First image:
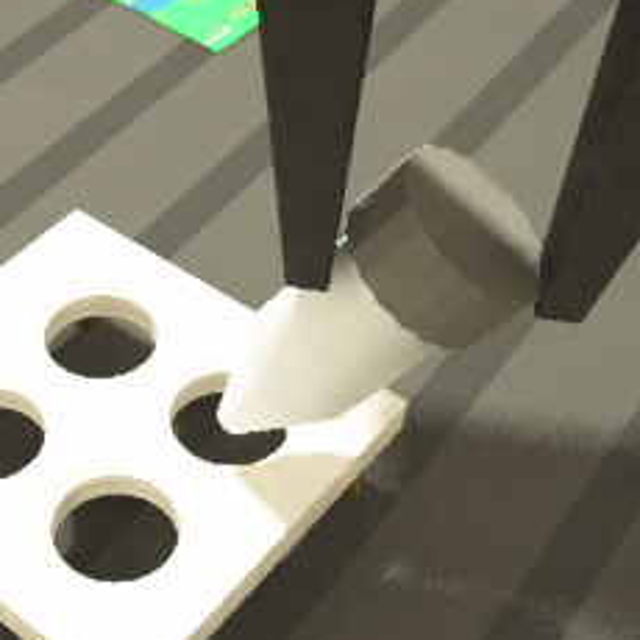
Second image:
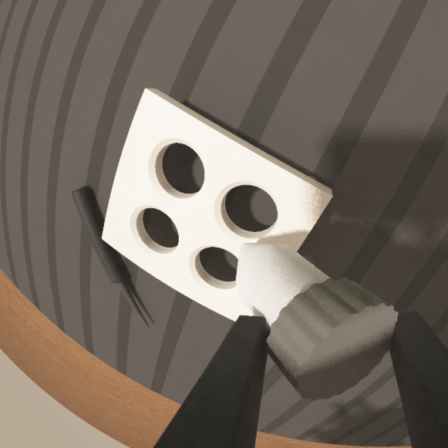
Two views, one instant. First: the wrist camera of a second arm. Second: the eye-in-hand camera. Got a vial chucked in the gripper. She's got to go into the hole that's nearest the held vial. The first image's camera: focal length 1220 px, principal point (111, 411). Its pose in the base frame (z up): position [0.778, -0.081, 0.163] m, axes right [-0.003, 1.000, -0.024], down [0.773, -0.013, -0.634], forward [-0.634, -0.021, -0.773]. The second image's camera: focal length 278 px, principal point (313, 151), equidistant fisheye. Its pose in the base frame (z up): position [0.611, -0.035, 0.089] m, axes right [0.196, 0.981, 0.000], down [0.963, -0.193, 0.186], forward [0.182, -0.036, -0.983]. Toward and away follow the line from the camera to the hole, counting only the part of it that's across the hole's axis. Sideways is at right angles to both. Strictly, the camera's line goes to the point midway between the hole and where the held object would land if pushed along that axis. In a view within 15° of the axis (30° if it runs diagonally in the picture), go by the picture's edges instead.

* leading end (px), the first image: (230, 419)
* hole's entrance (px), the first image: (230, 410)
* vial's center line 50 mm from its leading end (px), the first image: (455, 240)
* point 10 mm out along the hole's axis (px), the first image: (233, 371)
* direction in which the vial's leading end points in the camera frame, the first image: [-0.53, 0.48, 0.70]
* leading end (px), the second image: (246, 249)
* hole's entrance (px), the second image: (247, 214)
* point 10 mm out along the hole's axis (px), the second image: (240, 227)
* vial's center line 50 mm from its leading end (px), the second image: (340, 345)
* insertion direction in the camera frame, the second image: [0.00, -0.19, 0.98]
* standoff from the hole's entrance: 8.6 mm
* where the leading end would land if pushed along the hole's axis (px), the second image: (251, 237)
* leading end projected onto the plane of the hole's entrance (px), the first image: (228, 452)
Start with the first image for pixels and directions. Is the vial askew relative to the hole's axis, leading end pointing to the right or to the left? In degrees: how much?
left, 33.6 deg
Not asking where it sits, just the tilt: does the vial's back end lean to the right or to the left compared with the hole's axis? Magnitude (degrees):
right, 33.6 deg
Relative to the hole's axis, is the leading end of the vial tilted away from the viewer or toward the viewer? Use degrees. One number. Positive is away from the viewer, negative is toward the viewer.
0.5
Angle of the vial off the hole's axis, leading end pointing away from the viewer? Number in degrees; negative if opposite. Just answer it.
0.5
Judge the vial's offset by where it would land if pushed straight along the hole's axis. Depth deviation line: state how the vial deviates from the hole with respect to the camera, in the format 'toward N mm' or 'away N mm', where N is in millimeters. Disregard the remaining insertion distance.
toward 9.0 mm
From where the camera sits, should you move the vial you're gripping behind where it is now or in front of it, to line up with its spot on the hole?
Behind
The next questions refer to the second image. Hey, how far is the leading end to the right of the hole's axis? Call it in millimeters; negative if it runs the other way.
4.9
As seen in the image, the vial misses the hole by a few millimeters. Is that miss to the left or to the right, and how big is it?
To the right, 4.9 mm
